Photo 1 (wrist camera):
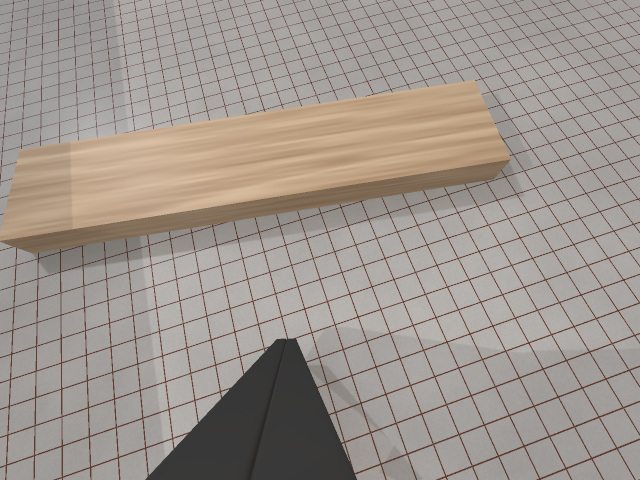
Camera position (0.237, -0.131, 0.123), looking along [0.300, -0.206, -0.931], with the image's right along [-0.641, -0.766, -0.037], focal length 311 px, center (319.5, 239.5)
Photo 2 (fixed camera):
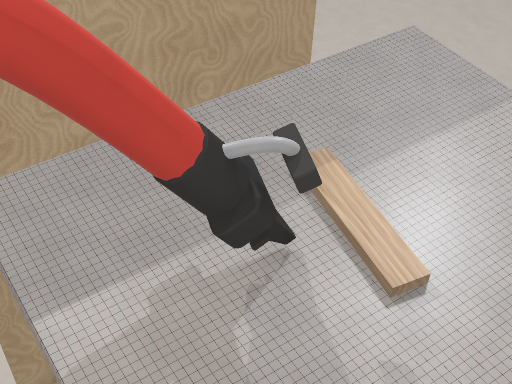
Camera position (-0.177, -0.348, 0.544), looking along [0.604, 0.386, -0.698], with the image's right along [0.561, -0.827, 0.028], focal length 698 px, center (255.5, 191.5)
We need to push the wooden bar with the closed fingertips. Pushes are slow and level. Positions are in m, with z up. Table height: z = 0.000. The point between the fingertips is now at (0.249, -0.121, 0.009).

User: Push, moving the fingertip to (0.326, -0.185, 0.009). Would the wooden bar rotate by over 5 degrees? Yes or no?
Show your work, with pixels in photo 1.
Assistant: The push goes from (288, 353) to (296, 123).
In photo 1, it goes mostly up.
The center of mass is at (258, 164).
The push's line passes right of the center of mass.
Pushing up, right of the center of mass, turns it counterclockwise.
Answer: Yes

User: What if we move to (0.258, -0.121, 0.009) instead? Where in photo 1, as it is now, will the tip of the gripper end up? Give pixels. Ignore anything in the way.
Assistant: (272, 332)

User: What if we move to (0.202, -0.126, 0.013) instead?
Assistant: (398, 470)

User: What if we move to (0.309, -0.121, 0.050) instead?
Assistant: (138, 176)
